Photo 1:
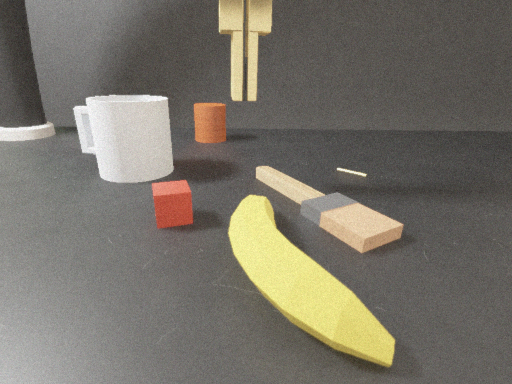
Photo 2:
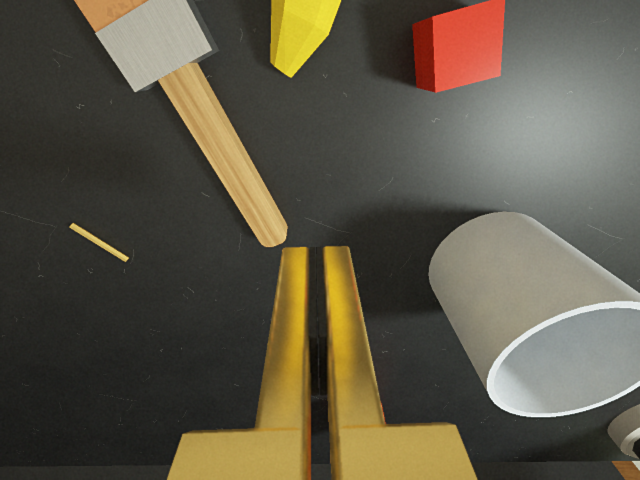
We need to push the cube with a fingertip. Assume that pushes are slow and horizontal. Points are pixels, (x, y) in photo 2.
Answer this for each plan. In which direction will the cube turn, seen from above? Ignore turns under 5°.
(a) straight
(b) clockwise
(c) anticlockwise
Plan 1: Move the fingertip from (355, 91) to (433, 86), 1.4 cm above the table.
c
